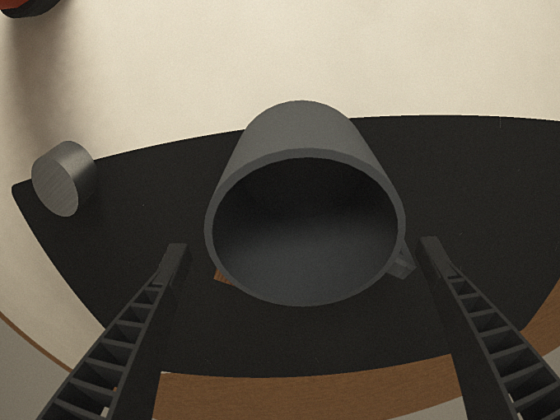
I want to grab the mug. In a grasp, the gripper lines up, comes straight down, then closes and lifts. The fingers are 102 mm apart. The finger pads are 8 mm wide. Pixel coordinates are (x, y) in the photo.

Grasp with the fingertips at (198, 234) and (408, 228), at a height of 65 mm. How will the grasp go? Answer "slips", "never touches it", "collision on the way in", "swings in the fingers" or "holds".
holds
